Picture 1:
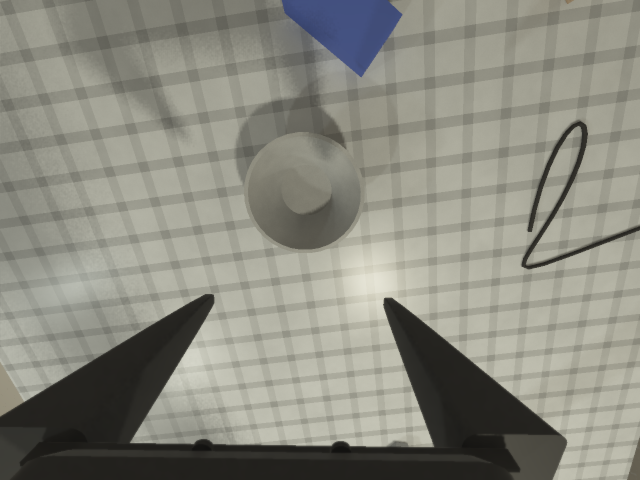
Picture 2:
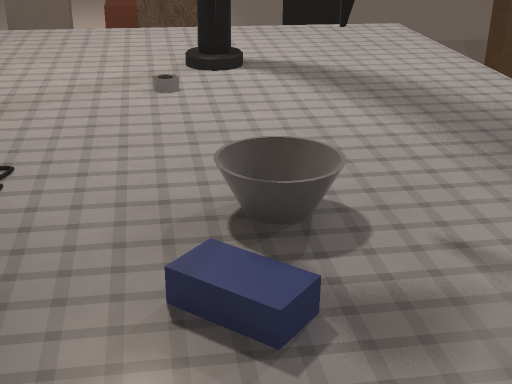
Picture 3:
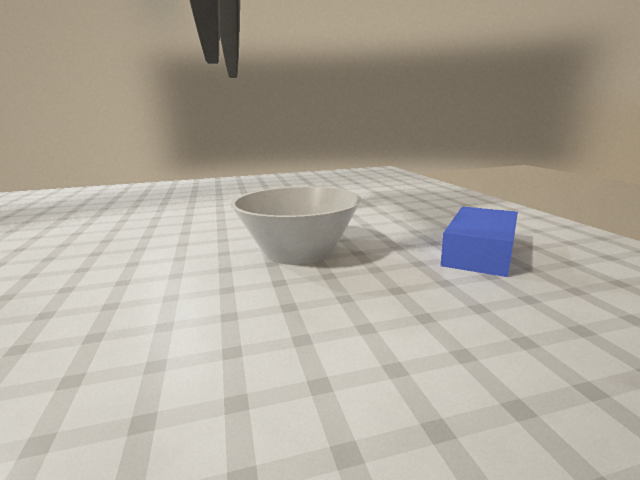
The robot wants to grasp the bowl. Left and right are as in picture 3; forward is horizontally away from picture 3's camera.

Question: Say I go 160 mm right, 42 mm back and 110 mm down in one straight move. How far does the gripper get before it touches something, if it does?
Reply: All the way
